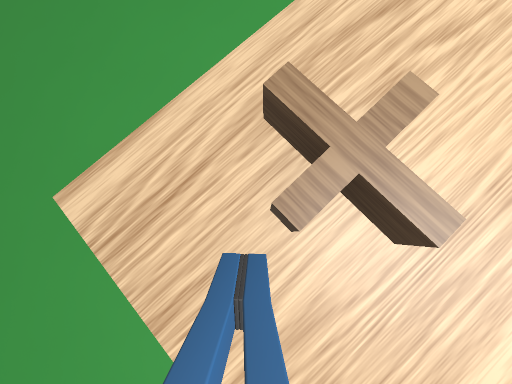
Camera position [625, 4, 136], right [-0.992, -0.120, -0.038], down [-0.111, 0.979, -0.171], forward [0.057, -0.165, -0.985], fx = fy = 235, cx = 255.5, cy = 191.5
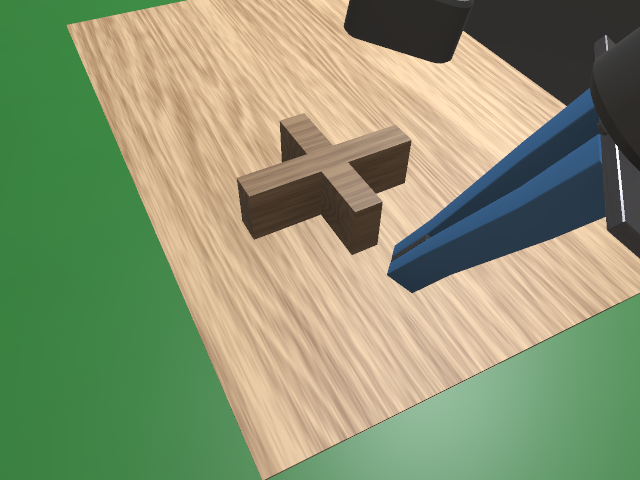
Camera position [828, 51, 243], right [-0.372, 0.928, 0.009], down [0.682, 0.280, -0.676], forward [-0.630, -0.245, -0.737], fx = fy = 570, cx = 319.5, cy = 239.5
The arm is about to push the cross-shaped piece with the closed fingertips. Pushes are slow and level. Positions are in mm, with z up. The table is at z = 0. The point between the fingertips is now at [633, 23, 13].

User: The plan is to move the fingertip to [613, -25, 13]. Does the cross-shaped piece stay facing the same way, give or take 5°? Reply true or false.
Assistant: false
